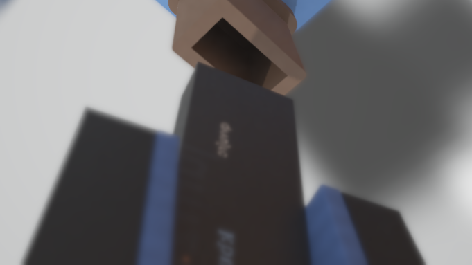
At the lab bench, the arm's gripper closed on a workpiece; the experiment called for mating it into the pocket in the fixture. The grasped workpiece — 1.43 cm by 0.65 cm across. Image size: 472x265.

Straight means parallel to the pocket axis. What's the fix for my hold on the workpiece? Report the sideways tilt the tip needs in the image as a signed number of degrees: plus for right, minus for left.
-6°

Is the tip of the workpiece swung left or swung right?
It's swung right.

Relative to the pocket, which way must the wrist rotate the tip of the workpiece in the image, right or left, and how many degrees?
Left, 6 degrees

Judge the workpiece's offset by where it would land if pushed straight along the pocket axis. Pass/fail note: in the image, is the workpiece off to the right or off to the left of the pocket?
Off to the left

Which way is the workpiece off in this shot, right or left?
It's off to the left.

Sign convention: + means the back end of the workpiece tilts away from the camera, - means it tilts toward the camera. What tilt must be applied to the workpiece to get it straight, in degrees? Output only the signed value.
-4

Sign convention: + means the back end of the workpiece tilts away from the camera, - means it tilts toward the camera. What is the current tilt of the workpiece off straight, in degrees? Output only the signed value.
+4

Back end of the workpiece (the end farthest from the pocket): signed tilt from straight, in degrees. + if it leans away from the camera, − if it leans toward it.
4°

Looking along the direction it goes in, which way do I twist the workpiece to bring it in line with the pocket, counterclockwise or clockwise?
Twist it 21° clockwise.

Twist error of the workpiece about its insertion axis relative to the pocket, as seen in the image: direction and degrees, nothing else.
counterclockwise 21°
